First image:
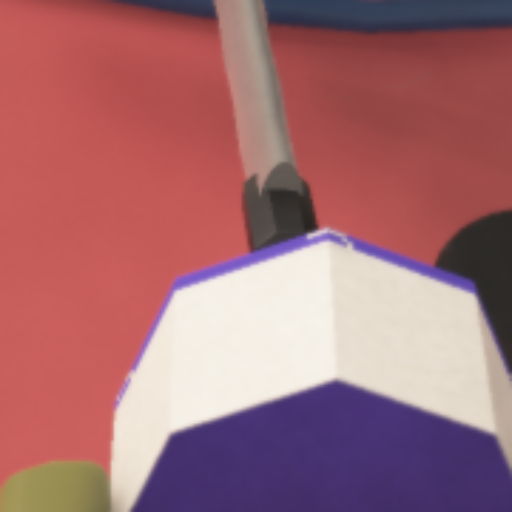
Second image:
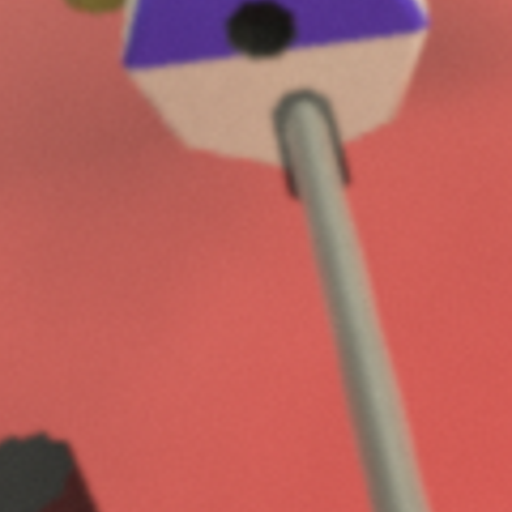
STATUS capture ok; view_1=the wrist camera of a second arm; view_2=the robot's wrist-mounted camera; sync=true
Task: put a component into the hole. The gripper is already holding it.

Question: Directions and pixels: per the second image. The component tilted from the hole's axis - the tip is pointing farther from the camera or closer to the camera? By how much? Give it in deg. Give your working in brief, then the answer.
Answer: If it were straight, the component would be seen about 35° from end-on
It's seen about 34° from end-on
Its rear end leans 35 - 34 = 1° closer to the camera, so its tip points farther from the camera
Answer: 1° farther
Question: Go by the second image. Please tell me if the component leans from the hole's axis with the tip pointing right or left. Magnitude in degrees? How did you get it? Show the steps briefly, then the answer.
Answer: Tip at (301, 113)
30 mm back along its center line: (372, 399)
If it were straight, that would be at (327, 413)
The difference has a component of 45.6 px right
At about 17.31 px/mm, that's 45.6 / 17.31 = 2.6 mm
Its rear end leans asin(2.6 / 30) = 5° that way, so its tip points left
Answer: 5° left
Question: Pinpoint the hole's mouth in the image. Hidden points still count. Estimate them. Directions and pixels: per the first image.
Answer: (334, 365)
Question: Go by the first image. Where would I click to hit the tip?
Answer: (287, 260)
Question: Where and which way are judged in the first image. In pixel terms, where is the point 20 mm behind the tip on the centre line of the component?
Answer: (258, 109)
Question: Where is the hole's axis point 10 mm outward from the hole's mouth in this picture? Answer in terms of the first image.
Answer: (329, 277)
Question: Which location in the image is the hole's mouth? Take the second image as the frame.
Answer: (261, 29)
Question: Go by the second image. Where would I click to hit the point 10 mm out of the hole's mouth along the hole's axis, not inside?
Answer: (264, 100)
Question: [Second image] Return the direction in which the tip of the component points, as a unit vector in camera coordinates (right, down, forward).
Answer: [-0.11, -0.39, 0.91]
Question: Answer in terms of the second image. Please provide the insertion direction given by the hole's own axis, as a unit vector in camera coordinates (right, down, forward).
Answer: [-0.02, -0.42, 0.91]
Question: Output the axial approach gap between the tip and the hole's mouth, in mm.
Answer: 12.2
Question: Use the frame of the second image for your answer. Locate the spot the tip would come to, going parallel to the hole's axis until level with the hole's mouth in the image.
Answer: (294, 26)
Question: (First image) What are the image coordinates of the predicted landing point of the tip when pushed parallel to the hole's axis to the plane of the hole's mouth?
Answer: (291, 365)
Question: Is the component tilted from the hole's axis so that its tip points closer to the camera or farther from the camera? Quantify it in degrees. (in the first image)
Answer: 1° farther
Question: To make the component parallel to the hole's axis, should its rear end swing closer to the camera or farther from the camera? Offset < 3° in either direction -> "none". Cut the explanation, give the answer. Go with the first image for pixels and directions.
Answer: none
